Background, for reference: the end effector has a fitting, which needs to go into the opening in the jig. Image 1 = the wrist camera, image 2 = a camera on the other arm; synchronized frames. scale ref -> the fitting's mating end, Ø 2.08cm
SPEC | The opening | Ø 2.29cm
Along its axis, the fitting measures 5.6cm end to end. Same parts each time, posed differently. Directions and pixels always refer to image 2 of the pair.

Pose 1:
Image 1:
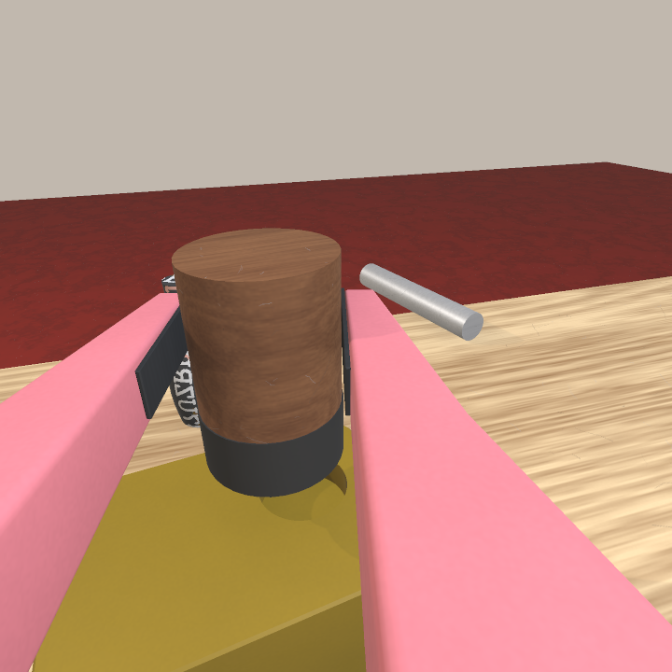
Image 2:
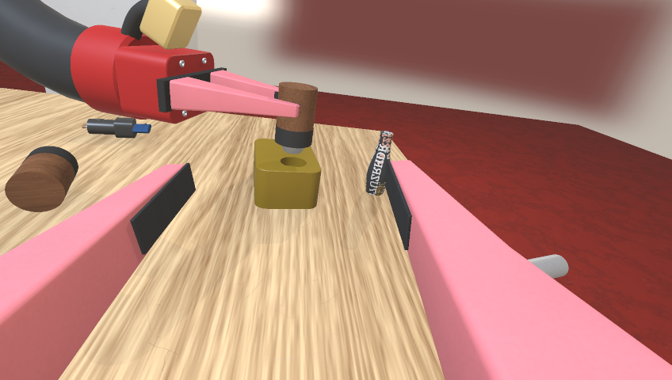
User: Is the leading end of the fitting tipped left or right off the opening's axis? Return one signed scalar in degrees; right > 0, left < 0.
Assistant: 0.0
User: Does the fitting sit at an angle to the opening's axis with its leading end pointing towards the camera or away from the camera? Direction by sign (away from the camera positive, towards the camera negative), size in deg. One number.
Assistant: 0.0
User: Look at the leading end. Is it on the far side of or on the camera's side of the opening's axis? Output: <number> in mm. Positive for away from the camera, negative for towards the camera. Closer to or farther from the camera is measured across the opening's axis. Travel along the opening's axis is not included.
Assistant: +6.1
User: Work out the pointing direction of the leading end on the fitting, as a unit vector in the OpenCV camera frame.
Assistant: [-0.14, 0.89, 0.43]

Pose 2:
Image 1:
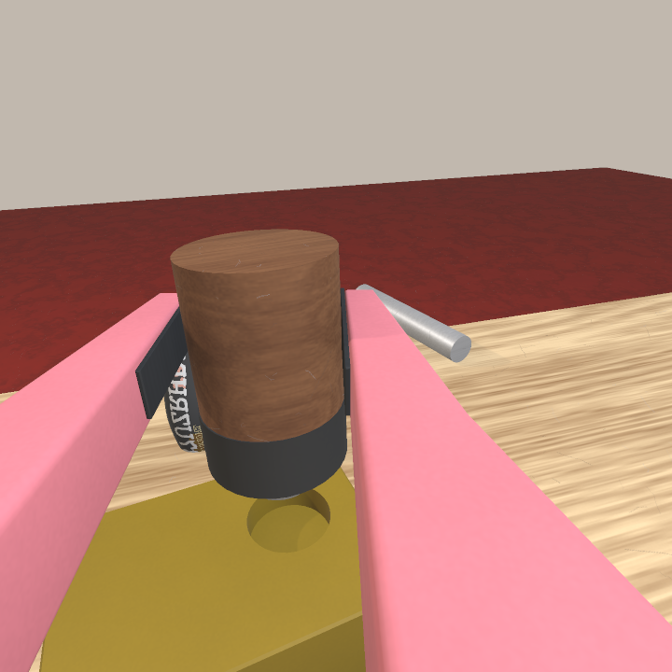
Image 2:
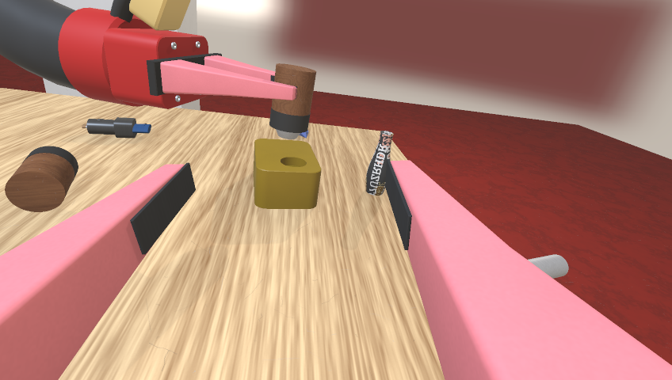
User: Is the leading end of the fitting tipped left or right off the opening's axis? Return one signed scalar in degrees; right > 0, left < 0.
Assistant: -2.5
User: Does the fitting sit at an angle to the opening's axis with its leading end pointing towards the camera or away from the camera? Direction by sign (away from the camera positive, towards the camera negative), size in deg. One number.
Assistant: -0.5
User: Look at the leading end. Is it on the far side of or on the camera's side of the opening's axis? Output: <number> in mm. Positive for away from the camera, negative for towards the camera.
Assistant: +1.7
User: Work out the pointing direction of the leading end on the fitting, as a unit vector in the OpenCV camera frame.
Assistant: [-0.18, 0.89, 0.42]

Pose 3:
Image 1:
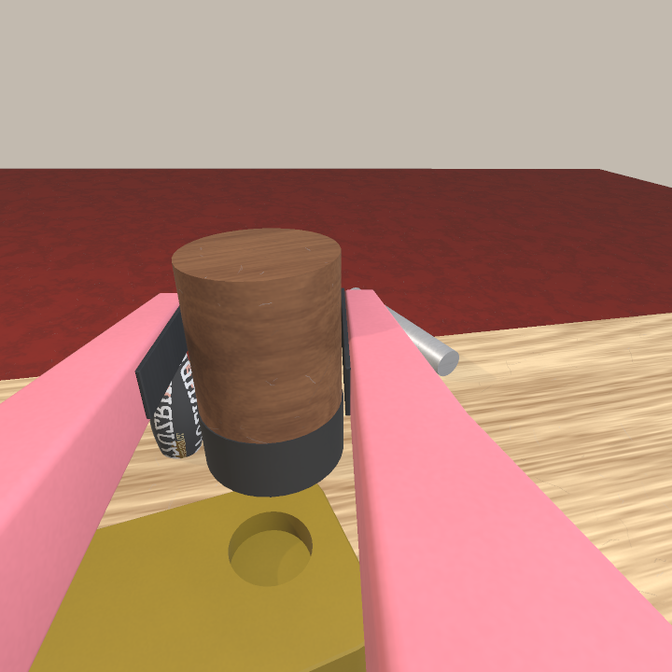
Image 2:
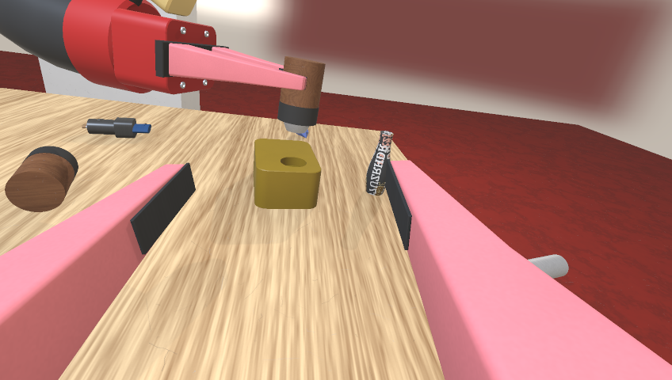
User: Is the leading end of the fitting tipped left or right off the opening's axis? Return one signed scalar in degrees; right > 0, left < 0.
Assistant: -2.3
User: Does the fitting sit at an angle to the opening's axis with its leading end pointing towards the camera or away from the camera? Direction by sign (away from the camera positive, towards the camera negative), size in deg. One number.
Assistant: -3.2
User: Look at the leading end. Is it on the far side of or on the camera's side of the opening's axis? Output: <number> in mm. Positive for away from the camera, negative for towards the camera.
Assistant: -2.1
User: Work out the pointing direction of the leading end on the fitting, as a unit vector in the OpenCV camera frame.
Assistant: [-0.18, 0.91, 0.38]
